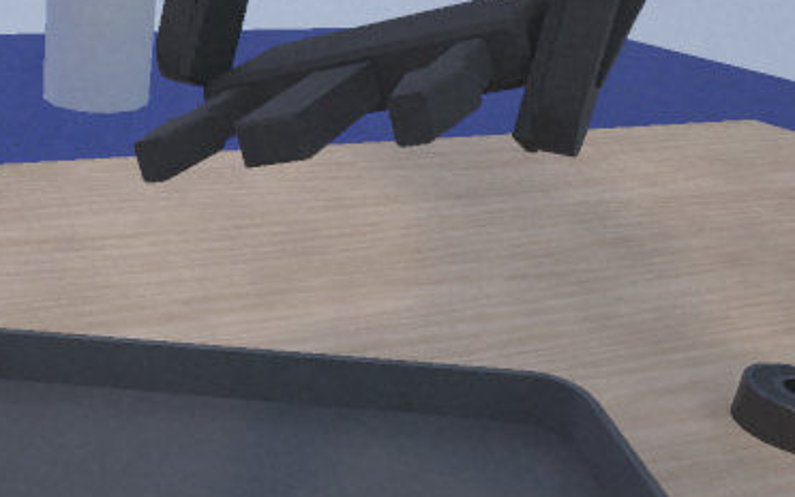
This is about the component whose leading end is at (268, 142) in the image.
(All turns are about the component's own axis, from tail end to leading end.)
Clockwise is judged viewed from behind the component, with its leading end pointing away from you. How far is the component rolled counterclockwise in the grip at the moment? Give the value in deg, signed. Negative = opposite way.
-20
